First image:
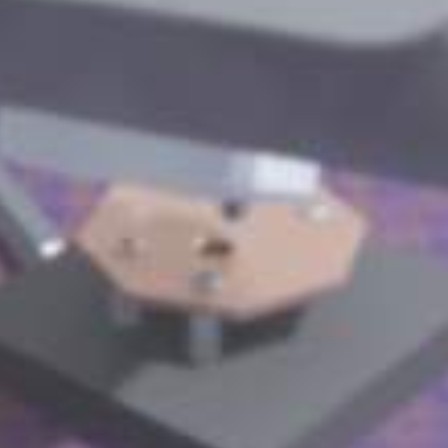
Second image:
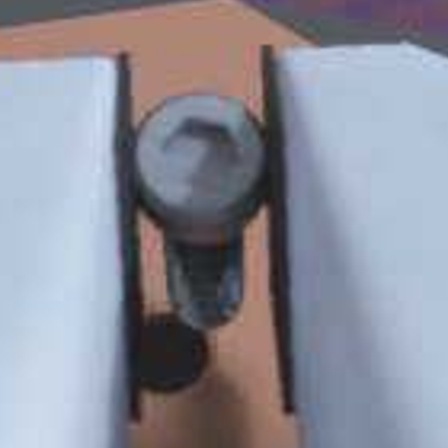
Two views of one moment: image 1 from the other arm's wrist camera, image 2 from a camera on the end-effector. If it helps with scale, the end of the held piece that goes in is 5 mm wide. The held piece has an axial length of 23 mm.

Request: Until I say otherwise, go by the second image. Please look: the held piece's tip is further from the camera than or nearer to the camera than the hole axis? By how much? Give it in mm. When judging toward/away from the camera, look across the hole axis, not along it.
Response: 0 mm
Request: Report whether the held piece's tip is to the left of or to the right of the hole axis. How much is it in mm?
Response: 3 mm right
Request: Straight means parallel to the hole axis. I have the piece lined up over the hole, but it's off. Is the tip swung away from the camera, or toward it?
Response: Away from the camera.
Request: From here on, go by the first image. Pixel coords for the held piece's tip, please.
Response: (234, 213)
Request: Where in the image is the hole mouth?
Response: (216, 246)
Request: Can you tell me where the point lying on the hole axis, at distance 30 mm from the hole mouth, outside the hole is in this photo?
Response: (220, 83)
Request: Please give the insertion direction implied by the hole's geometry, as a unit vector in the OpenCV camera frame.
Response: [0.09, 0.81, 0.58]
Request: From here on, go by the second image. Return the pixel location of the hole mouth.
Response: (165, 348)
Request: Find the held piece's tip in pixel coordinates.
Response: (206, 295)
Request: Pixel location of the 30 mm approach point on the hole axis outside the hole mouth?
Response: (144, 117)
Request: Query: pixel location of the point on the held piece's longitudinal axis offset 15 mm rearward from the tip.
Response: (202, 209)
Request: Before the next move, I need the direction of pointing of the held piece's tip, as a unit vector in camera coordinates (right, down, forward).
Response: [0.03, 0.43, 0.90]
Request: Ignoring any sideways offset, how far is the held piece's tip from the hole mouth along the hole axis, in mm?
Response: 7 mm
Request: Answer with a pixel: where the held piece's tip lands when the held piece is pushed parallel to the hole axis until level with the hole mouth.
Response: (208, 339)
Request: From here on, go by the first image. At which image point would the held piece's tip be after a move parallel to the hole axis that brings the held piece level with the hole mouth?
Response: (233, 248)
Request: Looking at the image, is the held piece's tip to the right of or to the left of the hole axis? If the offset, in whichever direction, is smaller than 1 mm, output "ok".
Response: right
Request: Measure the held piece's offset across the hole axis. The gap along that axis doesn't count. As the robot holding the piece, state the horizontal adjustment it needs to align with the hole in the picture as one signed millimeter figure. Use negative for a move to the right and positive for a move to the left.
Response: +3 mm
